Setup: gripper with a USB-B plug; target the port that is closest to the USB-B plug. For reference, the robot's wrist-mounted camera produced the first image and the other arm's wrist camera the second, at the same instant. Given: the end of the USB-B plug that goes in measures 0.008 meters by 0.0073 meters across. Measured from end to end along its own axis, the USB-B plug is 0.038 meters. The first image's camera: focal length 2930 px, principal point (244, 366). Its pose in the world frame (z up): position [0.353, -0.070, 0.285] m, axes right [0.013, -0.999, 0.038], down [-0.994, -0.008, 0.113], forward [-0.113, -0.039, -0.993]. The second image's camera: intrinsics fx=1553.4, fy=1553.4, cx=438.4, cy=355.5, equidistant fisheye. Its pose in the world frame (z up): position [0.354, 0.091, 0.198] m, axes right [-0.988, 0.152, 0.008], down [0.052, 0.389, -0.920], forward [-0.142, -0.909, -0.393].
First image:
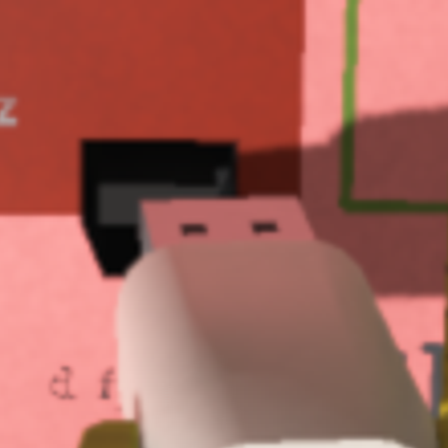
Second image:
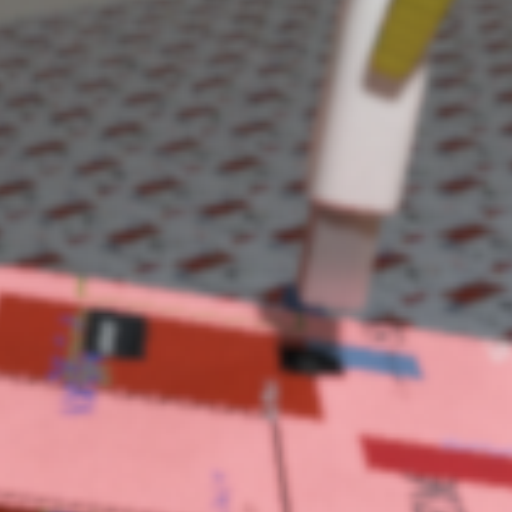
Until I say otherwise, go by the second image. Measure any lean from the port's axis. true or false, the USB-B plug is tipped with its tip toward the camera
true
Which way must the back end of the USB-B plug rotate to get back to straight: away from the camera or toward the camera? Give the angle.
Toward the camera, 4°
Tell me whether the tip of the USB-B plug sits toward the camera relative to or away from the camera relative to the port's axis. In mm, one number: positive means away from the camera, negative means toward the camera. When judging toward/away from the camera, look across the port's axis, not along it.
3.2
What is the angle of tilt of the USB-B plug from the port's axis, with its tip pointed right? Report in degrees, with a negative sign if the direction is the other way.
1
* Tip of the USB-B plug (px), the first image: (218, 266)
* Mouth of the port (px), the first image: (158, 209)
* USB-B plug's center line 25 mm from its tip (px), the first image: (273, 431)
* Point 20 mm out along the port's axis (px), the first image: (161, 325)
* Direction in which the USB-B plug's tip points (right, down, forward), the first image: [-0.10, -0.32, 0.94]
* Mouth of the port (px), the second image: (310, 362)
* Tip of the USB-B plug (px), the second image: (329, 298)
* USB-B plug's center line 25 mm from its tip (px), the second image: (371, 86)
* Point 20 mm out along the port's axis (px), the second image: (346, 197)
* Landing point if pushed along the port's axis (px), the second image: (317, 353)
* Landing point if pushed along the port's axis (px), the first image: (215, 228)
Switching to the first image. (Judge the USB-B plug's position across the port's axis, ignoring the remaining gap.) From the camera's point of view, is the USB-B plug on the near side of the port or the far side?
The far side.
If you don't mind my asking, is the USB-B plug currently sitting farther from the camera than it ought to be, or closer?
farther
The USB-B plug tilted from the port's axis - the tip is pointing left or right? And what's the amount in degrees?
Left, 4°
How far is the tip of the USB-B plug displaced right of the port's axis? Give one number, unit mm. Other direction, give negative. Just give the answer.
3.0
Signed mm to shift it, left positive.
3.0 mm
